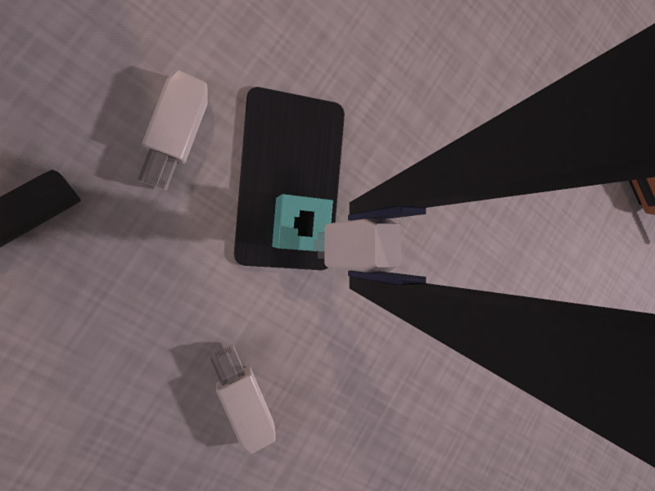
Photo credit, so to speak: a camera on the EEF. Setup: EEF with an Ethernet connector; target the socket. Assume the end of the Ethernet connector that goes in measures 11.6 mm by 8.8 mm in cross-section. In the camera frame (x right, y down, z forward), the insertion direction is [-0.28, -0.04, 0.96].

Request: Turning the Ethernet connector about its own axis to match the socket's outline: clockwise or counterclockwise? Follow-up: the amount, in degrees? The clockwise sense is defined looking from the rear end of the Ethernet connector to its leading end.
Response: clockwise, 4°
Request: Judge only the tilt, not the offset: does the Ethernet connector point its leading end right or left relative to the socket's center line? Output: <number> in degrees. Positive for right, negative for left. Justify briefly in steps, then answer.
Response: Leading end at [324, 245]
50 mm back along its center line: [384, 245]
If it were straight, that would be at [366, 251]
The difference has a component of 18.0 px right
At about 2.81 px/mm, that's 18.0 / 2.81 = 6.4 mm
Its rear end leans asin(6.4 / 50) = 7° that way, so its leading end points left
=> -7
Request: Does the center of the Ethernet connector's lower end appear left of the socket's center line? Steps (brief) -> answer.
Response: Leading end at [324, 245], socket at [306, 223]
Gap along the axis ≈ 7.4 mm
Pushed straight in, it lands at [319, 244]
Its miss has a component of 13.8 px right
Scale that way ≈ 2.05 px/mm
Offset = 13.8 / 2.05 = 6.7 mm
=> no
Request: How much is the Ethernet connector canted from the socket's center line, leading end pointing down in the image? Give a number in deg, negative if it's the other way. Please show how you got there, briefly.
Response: Leading end at [324, 245]
50 mm back along its center line: [384, 245]
If it were straight, that would be at [366, 251]
The difference has a component of 5.2 px up in the image
At about 3.05 px/mm, that's 5.2 / 3.05 = 1.7 mm
Its rear end leans asin(1.7 / 50) = 2° that way, so its leading end points down in the image
=> 2
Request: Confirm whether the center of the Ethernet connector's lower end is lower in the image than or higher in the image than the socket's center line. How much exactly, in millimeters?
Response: lower, 10.1 mm
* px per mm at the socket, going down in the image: 2.1
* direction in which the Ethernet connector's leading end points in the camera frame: [-0.40, 0.00, 0.91]
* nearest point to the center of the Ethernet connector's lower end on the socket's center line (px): [309, 223]
